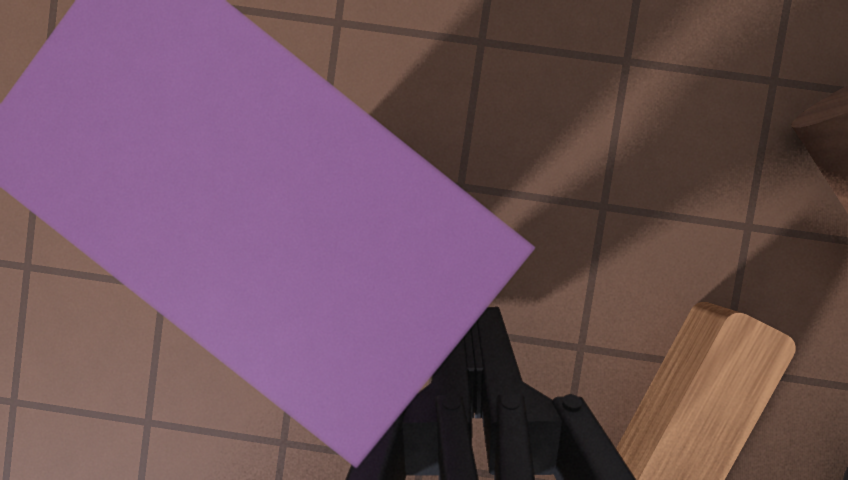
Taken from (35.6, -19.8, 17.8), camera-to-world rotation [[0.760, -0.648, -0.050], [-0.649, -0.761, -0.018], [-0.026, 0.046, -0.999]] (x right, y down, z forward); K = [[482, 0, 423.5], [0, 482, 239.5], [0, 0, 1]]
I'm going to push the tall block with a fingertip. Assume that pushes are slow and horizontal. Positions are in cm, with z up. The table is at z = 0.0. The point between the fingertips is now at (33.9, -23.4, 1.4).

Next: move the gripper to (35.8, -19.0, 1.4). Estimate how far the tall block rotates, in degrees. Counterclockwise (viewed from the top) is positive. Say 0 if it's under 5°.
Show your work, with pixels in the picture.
The push goes from (468, 330) to (424, 197).
In the picture, it goes mostly up.
The center of mass is at (351, 210). Projected to the push's height, it's at (376, 212).
The push's line passes right of the center of mass.
Pushing up, right of the center of mass, turns it counterclockwise.
Answer: 32
